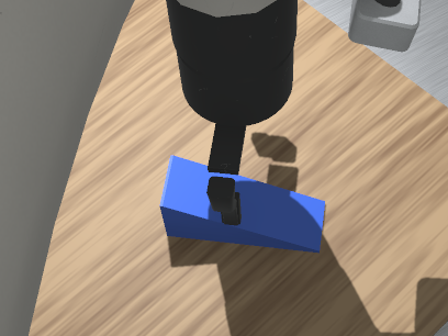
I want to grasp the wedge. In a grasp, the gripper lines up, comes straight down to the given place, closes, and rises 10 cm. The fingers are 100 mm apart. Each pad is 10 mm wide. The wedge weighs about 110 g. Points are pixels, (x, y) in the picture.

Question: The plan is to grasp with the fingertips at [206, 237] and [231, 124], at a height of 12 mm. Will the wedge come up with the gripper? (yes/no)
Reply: yes
